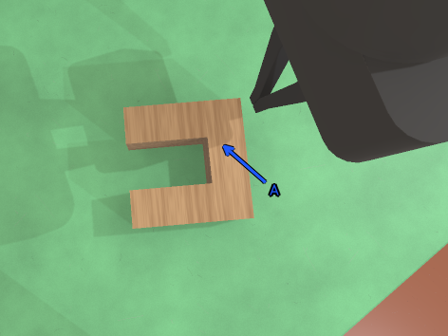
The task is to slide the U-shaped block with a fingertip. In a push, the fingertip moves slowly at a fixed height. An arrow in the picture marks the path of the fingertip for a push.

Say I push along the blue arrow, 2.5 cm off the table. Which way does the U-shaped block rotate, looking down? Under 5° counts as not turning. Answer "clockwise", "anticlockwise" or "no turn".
anticlockwise
